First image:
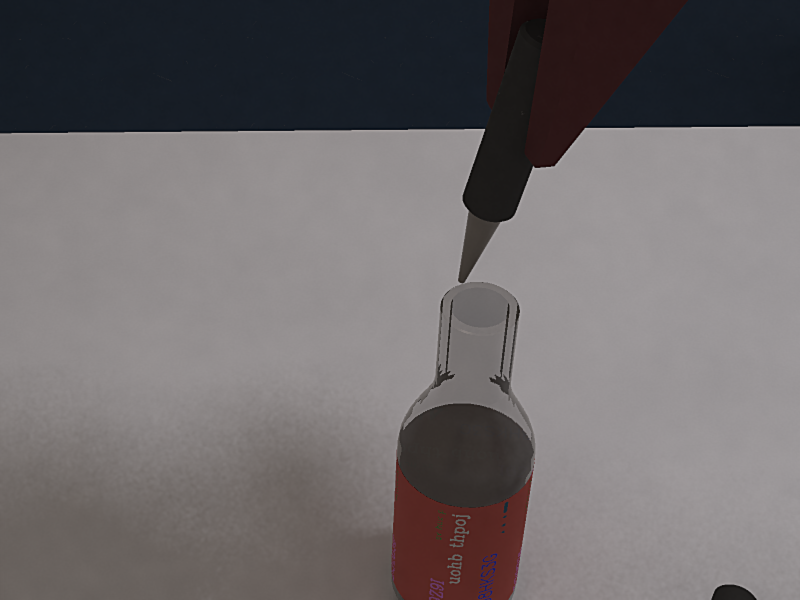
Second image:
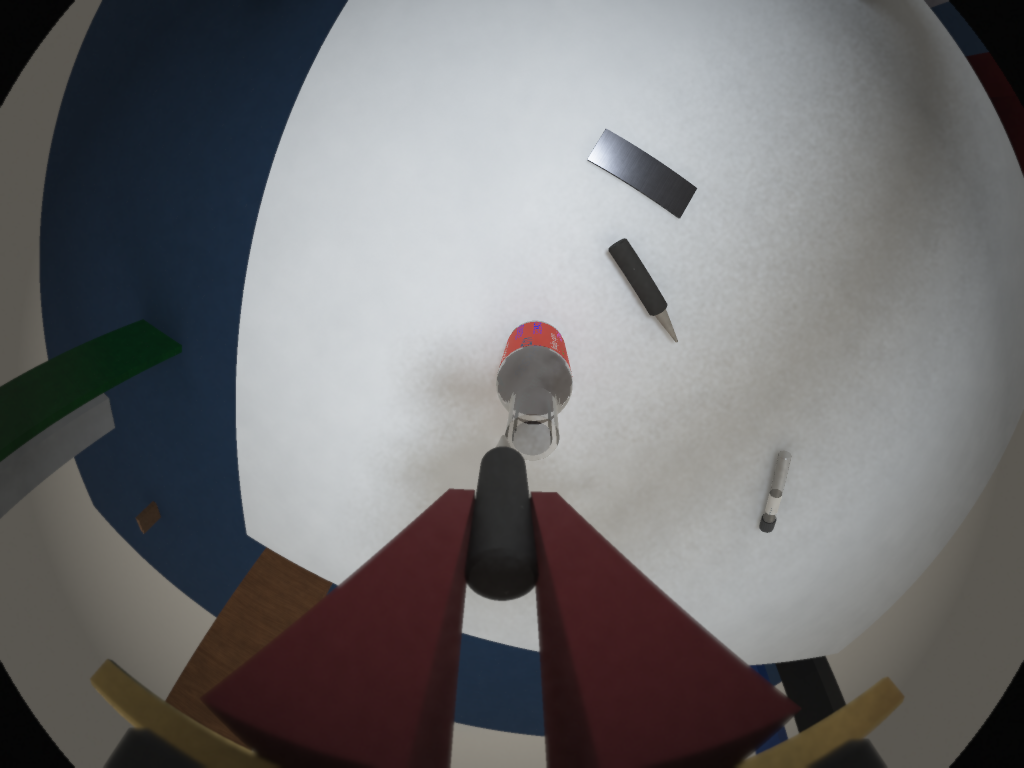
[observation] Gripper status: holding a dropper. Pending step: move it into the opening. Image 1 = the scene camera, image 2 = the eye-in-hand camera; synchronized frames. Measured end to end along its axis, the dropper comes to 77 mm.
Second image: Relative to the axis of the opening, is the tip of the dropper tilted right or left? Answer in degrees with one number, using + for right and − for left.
-4
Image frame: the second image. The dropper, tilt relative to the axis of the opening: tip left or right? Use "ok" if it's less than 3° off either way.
left
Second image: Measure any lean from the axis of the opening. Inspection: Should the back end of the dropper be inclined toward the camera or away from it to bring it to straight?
The back end should be inclined 11° away from the camera.
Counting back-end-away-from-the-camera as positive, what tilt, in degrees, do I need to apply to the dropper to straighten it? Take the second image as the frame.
11 degrees
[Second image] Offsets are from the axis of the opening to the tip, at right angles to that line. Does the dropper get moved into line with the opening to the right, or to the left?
right
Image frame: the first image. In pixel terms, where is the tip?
[461, 280]
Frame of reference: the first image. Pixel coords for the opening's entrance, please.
[480, 307]
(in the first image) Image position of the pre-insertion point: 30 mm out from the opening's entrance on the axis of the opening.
[489, 217]
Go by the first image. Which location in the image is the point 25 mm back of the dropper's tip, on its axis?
[487, 208]
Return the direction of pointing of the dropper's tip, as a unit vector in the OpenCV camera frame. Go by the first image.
[-0.23, 0.72, 0.65]
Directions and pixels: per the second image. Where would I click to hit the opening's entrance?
[532, 438]
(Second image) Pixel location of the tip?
[503, 437]
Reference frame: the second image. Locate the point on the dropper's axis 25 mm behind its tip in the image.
[503, 465]
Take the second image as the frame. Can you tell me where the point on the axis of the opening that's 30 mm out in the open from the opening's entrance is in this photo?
[529, 488]
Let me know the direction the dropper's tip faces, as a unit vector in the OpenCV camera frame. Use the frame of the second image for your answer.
[-0.02, -0.21, 0.98]
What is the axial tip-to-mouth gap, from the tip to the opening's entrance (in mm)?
0
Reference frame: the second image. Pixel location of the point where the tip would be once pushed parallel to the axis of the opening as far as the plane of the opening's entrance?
[503, 436]
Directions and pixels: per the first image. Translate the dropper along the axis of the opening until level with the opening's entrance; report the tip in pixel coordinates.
[461, 281]
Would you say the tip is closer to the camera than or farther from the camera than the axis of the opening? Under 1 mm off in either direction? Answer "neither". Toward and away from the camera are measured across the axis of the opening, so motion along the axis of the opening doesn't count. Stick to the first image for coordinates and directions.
farther
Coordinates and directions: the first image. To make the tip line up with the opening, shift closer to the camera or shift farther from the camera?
closer
